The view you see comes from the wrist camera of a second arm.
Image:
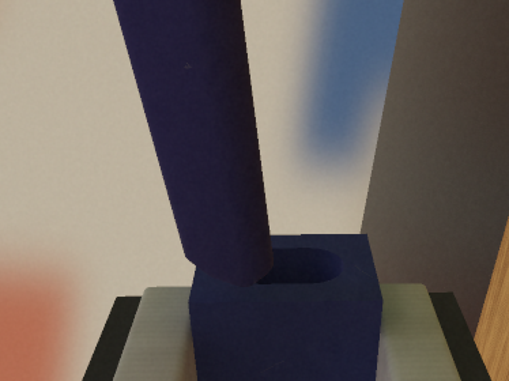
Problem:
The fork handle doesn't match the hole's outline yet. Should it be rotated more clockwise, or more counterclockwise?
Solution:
It should be rotated more counterclockwise.
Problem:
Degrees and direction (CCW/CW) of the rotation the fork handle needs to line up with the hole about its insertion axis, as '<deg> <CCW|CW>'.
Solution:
28 CCW
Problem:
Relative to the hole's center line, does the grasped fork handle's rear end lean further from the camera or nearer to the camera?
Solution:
nearer
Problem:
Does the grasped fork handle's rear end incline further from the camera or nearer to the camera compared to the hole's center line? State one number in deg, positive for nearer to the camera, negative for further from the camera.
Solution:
16
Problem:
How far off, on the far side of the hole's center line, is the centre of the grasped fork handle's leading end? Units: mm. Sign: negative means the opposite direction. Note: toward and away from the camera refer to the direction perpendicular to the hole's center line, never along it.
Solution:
-10
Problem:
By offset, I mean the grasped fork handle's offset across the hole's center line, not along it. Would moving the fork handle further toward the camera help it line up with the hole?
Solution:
No
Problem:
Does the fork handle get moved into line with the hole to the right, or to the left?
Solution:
right
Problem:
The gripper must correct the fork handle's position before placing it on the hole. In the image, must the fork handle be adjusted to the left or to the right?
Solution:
To the right
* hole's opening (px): (285, 265)
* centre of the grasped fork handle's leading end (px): (231, 273)
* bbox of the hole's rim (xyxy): [227, 247, 343, 284]
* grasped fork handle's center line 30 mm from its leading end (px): (198, 109)
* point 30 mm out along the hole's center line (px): (283, 94)
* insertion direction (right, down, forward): [0.00, 0.81, 0.58]
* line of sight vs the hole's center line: 60 degrees
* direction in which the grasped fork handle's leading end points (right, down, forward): [0.05, 0.62, 0.78]
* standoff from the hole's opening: 4 mm
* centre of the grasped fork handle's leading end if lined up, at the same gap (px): (285, 243)
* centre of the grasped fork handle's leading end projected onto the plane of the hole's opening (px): (233, 296)
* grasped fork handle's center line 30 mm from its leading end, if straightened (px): (218, 81)
